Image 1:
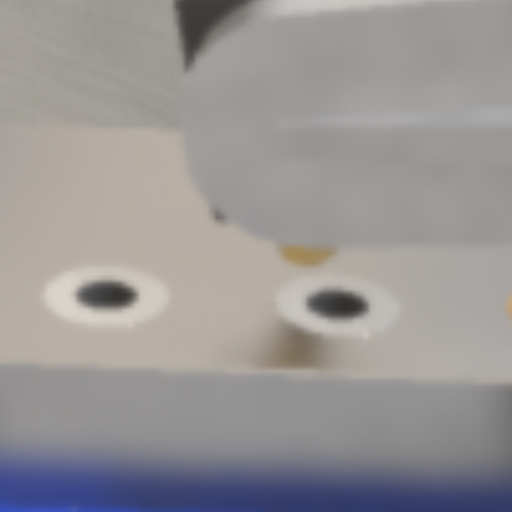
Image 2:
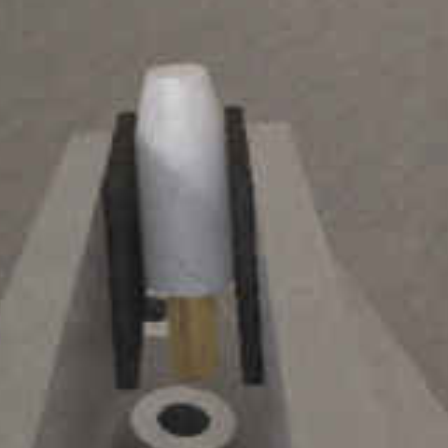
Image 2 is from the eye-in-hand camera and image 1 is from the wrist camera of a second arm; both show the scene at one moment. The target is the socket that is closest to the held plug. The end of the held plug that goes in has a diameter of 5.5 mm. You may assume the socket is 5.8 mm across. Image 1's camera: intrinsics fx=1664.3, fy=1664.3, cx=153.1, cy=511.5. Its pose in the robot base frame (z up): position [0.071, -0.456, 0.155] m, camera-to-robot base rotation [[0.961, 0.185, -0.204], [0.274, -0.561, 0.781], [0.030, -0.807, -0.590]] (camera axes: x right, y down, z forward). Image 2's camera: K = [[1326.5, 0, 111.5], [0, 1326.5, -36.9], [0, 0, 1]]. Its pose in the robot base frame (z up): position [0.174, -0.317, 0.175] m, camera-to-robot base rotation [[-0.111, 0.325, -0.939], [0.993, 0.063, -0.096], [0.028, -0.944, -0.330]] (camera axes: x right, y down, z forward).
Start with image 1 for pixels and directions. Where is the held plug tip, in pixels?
[310, 255]
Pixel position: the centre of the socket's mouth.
[336, 304]
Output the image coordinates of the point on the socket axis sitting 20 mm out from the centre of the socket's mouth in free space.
[359, 99]
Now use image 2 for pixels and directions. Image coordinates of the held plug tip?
[195, 373]
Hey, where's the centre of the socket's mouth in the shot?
[183, 420]
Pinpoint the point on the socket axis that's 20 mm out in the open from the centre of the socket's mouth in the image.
[192, 262]
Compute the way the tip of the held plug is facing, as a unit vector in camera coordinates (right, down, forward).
[0.07, 0.99, 0.14]
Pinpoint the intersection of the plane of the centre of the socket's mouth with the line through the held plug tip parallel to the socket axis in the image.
[194, 403]
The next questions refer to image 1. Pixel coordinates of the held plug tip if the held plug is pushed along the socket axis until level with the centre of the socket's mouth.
[307, 294]
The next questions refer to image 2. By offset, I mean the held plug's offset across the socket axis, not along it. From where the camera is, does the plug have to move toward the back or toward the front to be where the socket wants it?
front
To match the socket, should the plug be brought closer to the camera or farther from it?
Closer
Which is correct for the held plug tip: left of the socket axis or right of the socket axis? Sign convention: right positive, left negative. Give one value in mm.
1.0
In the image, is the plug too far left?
No
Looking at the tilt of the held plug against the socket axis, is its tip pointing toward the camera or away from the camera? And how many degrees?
11° toward
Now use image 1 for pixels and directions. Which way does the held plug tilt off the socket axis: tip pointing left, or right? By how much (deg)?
11° right
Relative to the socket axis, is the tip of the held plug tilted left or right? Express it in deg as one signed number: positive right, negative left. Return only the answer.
11
